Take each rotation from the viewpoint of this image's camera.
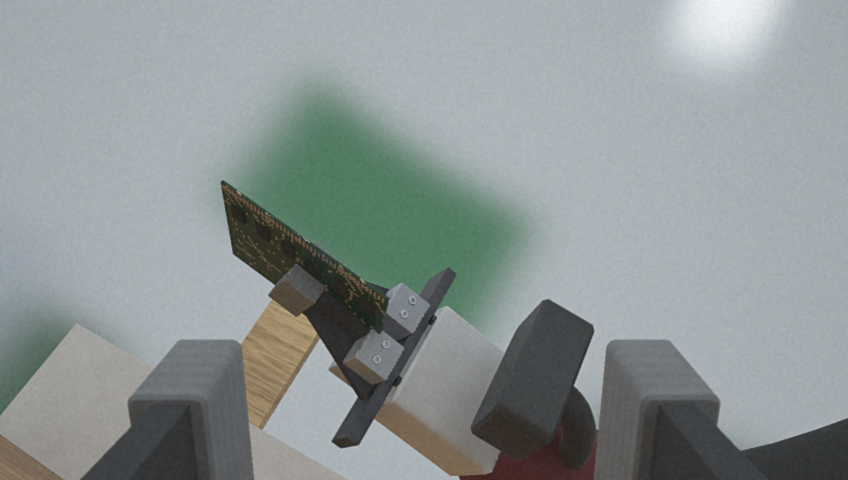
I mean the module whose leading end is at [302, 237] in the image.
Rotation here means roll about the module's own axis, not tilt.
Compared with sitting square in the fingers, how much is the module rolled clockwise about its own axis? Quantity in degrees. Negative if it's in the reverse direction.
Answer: 7.8
